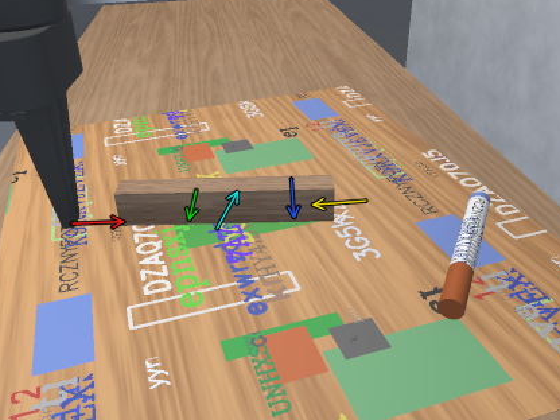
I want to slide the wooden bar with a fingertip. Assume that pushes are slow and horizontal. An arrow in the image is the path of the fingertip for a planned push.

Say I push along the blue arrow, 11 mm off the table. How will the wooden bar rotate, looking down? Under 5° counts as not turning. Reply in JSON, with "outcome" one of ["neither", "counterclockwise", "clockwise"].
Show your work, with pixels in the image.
The push goes from [291, 178] to [294, 217].
In the image, it goes mostly down.
The center of mass is at [225, 200]. Projected to the push's height, it's at [226, 204].
The push's line passes right of the center of mass.
Pushing down, right of the center of mass, turns it clockwise.
Answer: {"outcome": "clockwise"}
